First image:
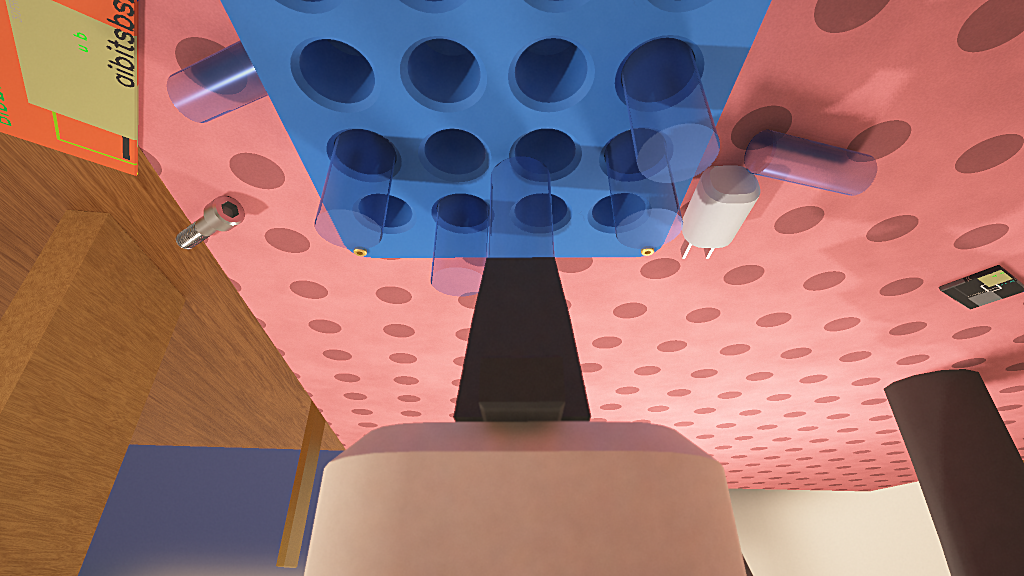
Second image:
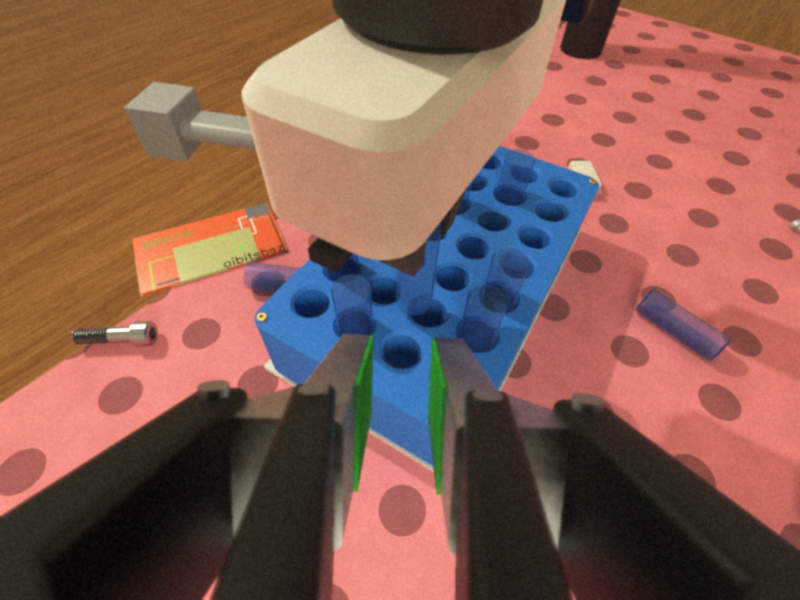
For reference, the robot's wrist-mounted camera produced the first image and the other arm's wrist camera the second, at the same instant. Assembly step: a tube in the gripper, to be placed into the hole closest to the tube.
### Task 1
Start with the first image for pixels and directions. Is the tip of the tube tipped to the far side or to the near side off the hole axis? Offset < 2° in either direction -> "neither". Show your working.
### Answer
Tip at (520, 176)
30 mm back along its center line: (521, 255)
If it were straight, that would be at (521, 255)
The difference has a component of 0.0 px to the near side
At about 2.05 px/mm, that's 0.0 / 2.05 = 0.0 mm
Its back end leans asin(0.0 / 30) = 0° that way
=> neither
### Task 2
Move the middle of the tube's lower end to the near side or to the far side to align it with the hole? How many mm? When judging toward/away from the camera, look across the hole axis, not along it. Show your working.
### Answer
The first image: tip at (520, 176), hole at (545, 156)
The second image: tip at (414, 301), hole at (429, 310)
Let g be the gap along the axis, d the offset away from the first image's camera, and s the offset to the right in the first image
s ≈ -7.9 mm
In the first image it looks 5.3 mm out along the axis: 0.7 g + 0.72 d + 0.03 s = 5.3
In the second image it looks 3.4 mm out along the axis: 0.59 g - 0.76 d - 0.27 s = 3.4
Solving: g = 5.4 mm, d = 2.5 mm
=> near side, 2.5 mm
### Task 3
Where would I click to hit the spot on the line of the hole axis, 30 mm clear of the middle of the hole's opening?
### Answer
(549, 234)
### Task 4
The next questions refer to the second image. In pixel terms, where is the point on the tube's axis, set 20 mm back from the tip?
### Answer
(416, 276)
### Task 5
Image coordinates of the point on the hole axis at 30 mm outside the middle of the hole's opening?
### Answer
(433, 273)
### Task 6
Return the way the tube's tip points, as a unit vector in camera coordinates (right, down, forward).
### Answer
[-0.03, 0.61, 0.79]
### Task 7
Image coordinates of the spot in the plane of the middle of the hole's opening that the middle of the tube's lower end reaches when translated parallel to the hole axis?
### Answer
(413, 308)
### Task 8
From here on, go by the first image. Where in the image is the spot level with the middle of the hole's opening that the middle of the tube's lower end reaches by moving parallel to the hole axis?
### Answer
(520, 163)
